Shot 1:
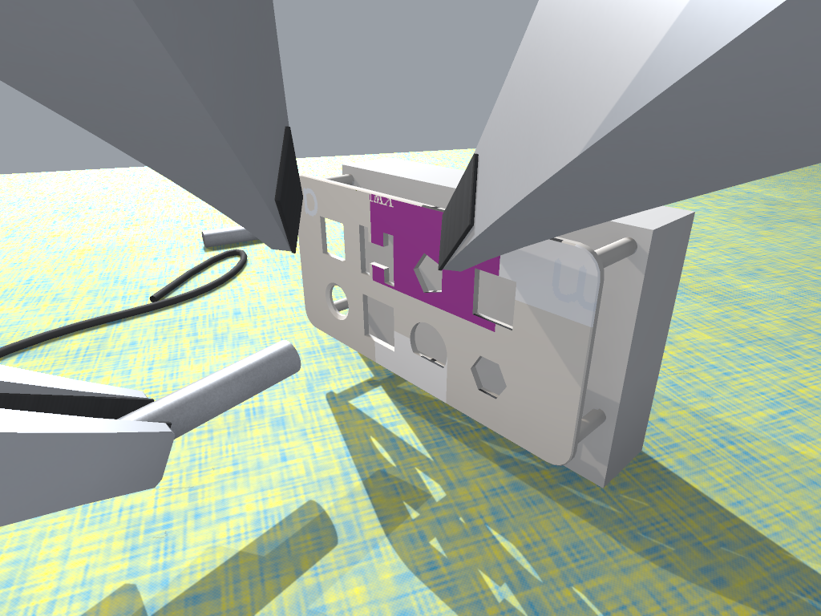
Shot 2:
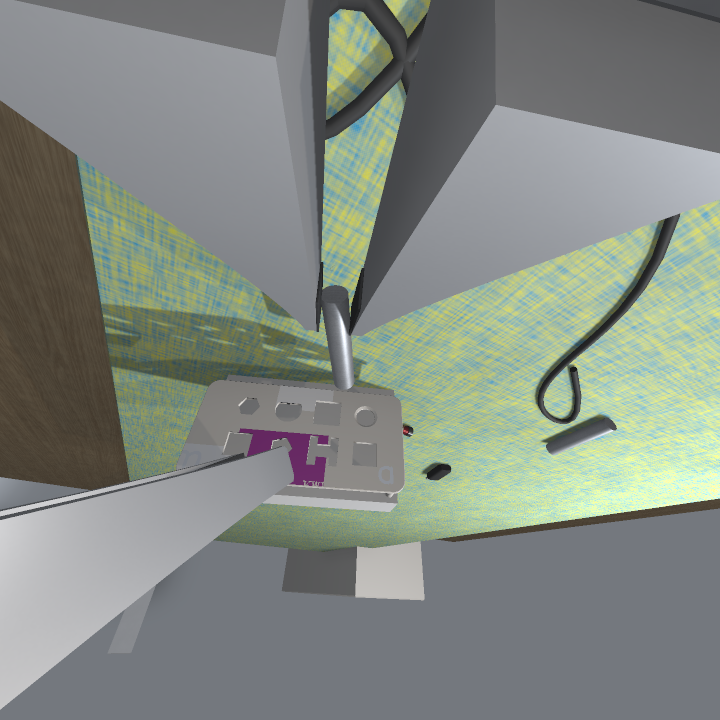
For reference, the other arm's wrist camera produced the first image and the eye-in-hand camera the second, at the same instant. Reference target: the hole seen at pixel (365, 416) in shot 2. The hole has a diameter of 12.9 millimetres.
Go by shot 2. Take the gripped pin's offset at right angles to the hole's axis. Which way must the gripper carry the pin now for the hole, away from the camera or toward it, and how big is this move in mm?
Toward the camera, 3 mm.
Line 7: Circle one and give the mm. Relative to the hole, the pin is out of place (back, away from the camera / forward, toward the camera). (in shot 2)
Back, away from the camera, 3 mm
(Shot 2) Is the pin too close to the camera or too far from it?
Too far
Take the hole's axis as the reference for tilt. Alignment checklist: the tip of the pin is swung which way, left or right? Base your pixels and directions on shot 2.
right
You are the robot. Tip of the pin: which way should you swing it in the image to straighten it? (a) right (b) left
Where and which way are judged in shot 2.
b
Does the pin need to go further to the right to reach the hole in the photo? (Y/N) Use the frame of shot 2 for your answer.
Y
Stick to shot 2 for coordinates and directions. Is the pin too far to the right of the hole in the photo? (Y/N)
N
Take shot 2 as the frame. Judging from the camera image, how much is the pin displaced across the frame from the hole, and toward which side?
18 mm toward the left
